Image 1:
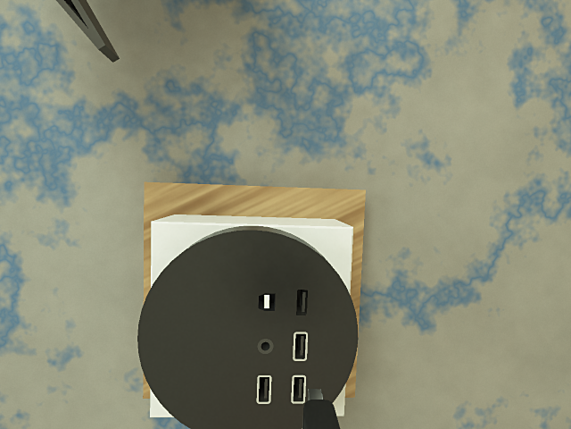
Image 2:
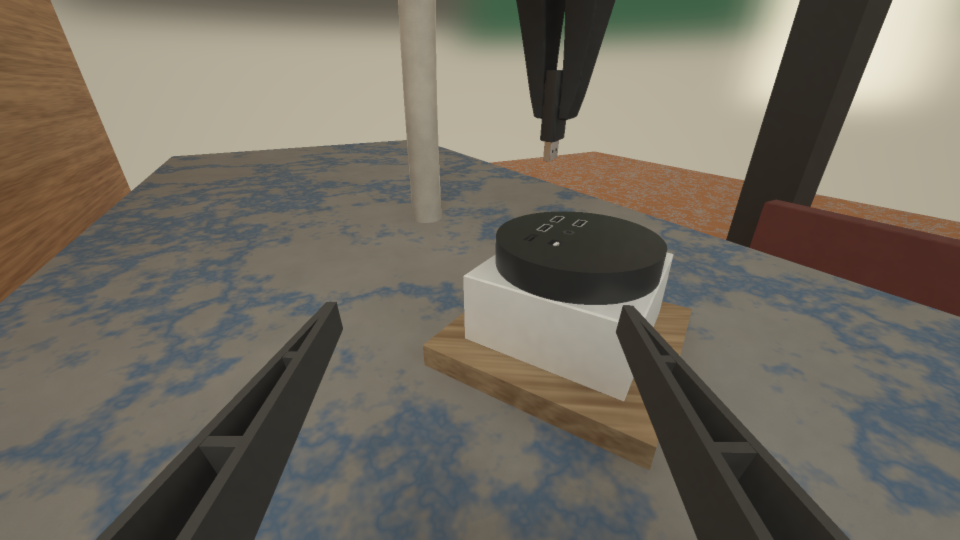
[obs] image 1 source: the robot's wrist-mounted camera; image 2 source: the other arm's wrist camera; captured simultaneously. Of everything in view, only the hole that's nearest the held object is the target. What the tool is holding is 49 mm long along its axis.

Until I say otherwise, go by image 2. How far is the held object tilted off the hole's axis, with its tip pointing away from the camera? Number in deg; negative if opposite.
4

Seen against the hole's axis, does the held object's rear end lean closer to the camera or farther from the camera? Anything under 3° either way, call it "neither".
closer

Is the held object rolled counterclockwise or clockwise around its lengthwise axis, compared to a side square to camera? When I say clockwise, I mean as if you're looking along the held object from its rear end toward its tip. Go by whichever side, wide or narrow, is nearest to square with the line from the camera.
clockwise

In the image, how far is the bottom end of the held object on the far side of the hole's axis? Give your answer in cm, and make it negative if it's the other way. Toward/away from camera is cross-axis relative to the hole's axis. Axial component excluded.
0.00

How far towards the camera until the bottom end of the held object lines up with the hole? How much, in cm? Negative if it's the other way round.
0.00

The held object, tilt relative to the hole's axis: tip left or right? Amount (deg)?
1° left
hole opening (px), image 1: (300, 346)
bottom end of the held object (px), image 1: (314, 405)
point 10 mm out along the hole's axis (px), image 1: (302, 356)
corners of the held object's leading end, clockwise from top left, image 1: (308, 388), (321, 388), (319, 422), (306, 422)
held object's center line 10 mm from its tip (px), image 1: (317, 423)
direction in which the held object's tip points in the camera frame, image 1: [-0.02, -0.03, 1.00]
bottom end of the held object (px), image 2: (550, 159)
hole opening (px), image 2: (544, 227)
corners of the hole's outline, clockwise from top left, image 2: (537, 229), (545, 224), (552, 225), (544, 231)
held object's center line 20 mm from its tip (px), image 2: (553, 125)
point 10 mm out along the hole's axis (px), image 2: (546, 213)
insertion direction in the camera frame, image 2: [0.00, 0.90, 0.44]
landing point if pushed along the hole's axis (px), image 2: (544, 227)
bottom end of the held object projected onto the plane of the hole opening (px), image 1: (300, 346)
